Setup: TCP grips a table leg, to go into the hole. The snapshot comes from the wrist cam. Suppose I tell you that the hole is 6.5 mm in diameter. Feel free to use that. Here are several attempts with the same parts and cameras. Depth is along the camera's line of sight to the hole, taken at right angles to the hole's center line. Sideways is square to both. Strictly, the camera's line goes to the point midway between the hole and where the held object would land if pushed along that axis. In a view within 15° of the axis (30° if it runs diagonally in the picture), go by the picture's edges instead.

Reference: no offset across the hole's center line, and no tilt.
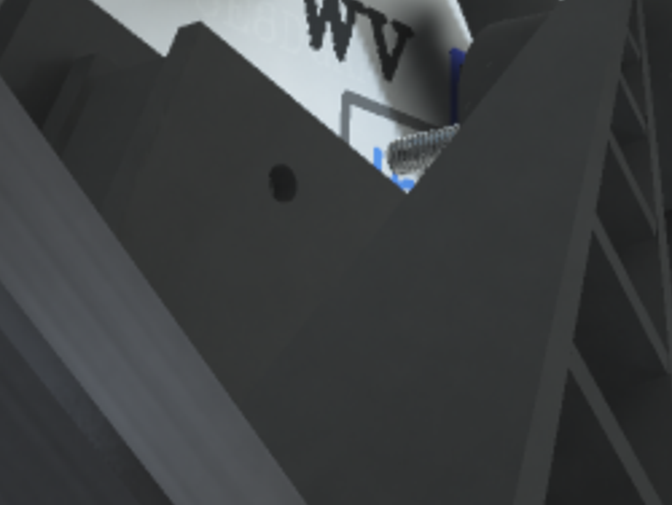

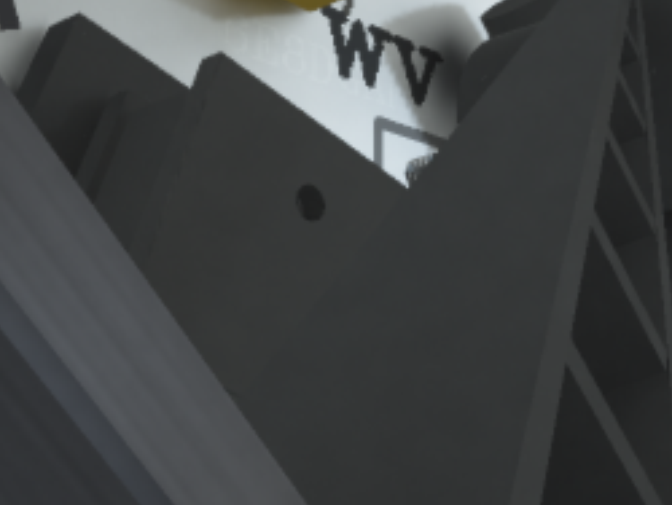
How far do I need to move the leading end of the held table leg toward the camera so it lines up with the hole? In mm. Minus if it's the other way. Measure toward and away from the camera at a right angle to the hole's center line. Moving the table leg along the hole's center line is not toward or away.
-2.7
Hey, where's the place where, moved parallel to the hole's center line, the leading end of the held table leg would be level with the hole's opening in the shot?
(301, 213)

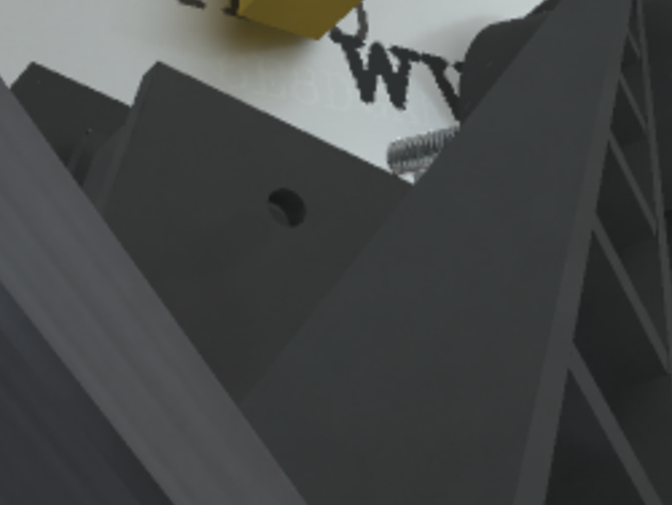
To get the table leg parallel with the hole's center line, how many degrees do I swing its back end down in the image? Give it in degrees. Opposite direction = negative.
-20
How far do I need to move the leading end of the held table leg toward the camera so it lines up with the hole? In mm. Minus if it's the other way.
+11.2
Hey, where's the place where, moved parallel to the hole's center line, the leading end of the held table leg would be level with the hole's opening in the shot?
(349, 194)

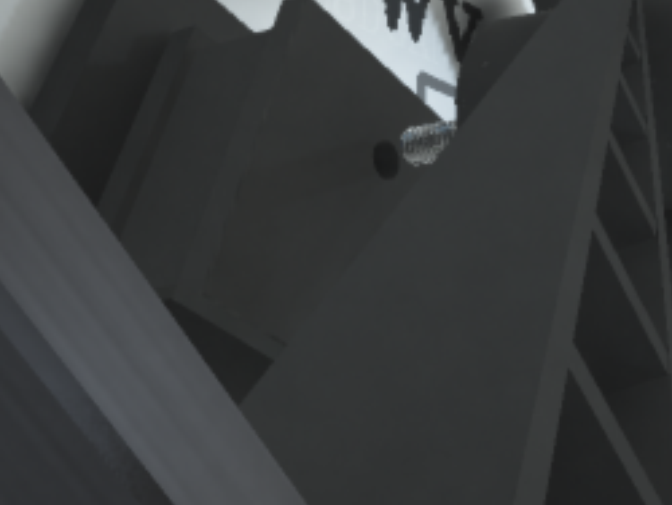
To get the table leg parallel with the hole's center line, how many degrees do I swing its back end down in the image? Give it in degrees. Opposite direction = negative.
-2
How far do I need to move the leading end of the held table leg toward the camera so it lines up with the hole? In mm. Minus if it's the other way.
+1.8
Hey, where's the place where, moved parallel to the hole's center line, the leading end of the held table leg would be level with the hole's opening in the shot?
(391, 151)

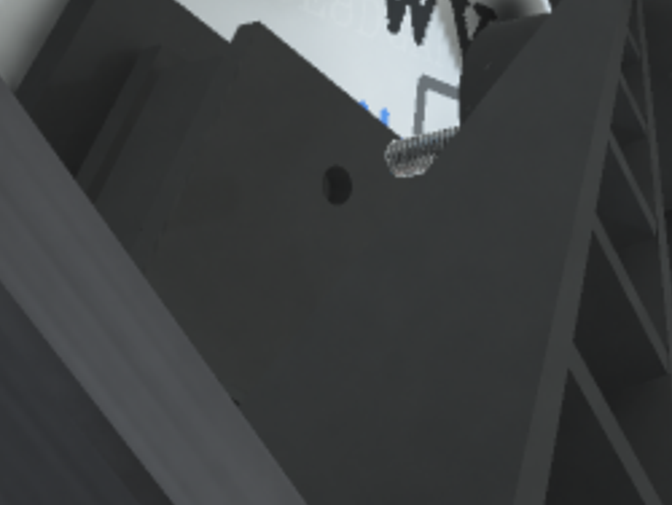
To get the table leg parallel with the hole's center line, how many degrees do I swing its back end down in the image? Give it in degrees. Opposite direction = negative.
+4
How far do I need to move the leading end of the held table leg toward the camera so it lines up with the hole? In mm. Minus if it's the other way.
-1.2
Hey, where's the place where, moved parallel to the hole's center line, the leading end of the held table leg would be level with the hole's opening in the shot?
(329, 168)

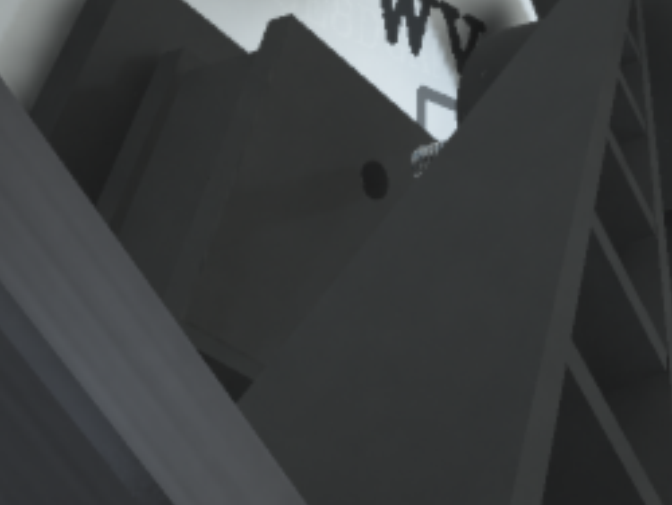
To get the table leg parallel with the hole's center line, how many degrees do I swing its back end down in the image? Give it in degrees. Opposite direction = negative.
+2
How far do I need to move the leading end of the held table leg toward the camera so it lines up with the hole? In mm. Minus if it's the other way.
+4.5
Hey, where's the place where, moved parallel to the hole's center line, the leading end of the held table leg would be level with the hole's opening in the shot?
(391, 172)
